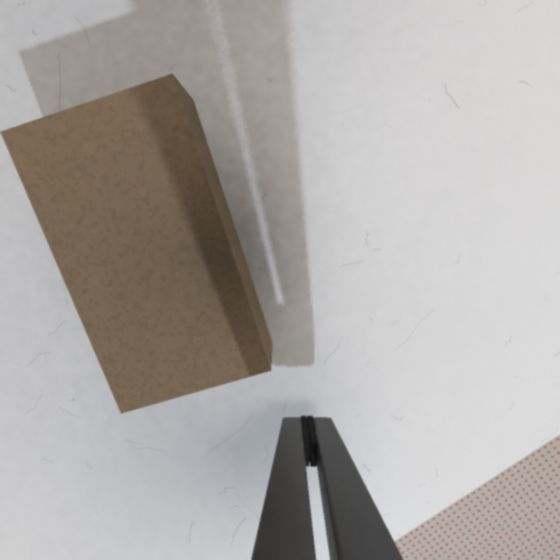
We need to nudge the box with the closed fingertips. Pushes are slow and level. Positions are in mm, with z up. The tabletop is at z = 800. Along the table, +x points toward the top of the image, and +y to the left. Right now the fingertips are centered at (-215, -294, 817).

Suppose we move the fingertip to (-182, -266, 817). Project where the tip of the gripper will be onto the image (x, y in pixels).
(224, 335)

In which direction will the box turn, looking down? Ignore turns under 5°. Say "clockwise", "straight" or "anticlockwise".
straight
